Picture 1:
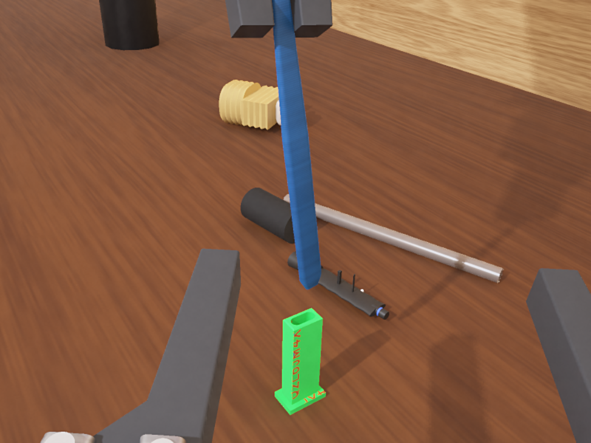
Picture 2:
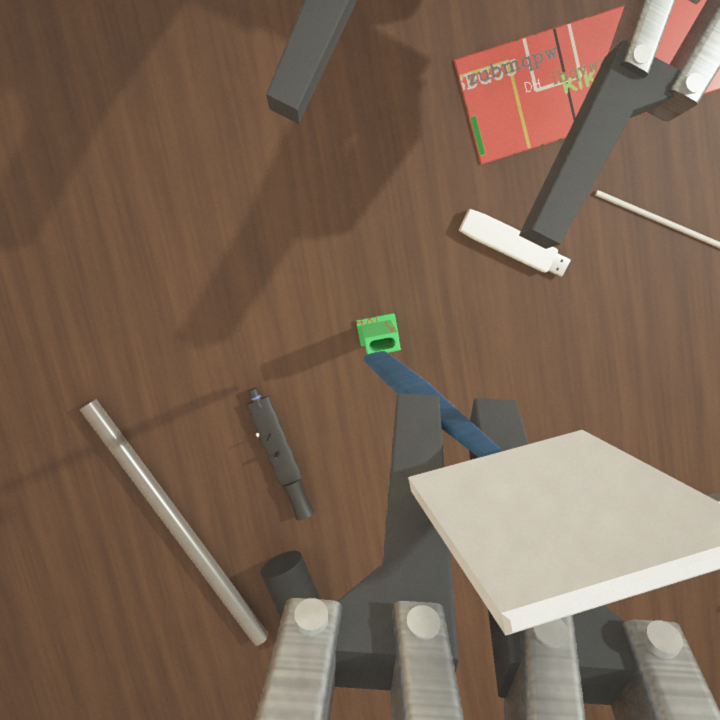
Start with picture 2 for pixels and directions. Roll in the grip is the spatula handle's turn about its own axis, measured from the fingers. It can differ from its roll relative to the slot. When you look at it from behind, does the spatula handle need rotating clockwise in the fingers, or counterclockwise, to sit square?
clockwise
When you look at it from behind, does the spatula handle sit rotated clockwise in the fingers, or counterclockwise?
counterclockwise
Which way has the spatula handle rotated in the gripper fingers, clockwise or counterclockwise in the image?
Counterclockwise
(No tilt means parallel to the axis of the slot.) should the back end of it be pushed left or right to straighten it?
left
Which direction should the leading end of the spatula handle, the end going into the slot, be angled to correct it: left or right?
right
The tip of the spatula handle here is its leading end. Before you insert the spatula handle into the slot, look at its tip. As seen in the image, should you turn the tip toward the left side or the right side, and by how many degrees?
The right side, 8 degrees
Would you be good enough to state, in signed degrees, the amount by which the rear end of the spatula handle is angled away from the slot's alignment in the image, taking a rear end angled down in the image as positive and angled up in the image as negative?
-2°
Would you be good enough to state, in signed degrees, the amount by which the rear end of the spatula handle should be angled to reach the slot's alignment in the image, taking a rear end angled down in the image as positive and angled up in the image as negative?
+2°
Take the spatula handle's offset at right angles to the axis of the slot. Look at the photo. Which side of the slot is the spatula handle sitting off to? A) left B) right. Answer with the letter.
A
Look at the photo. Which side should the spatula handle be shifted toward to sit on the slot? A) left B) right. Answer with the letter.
B
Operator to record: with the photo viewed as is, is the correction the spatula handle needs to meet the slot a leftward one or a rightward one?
Rightward
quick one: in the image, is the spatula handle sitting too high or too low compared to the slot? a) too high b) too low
b
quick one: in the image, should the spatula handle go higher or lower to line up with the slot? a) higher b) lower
a
